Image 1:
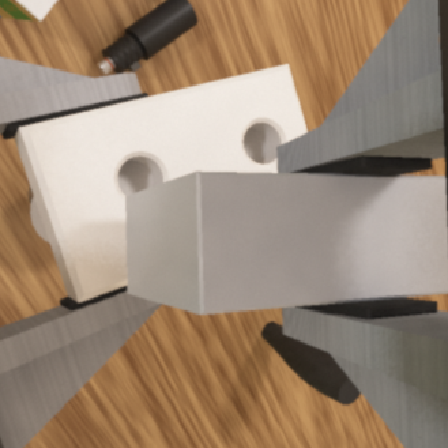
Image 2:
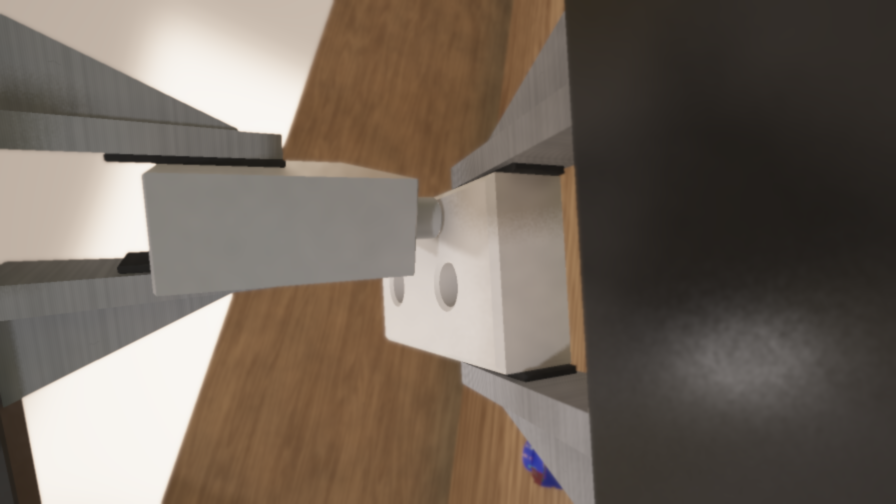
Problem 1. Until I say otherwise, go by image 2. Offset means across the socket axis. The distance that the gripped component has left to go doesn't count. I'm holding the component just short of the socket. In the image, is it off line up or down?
up

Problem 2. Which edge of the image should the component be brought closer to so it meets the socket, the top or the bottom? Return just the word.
bottom

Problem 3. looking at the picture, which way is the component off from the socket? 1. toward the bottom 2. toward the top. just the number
2

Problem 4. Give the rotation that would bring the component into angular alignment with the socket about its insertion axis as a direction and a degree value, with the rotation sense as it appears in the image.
anticlockwise 17 deg

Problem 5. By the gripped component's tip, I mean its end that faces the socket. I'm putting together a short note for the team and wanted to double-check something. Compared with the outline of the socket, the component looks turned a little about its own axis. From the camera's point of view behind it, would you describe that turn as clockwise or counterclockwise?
Clockwise

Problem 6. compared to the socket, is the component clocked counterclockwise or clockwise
clockwise

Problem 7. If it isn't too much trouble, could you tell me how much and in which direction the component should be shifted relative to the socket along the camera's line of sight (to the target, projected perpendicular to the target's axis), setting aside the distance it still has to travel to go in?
2.2 mm toward the camera
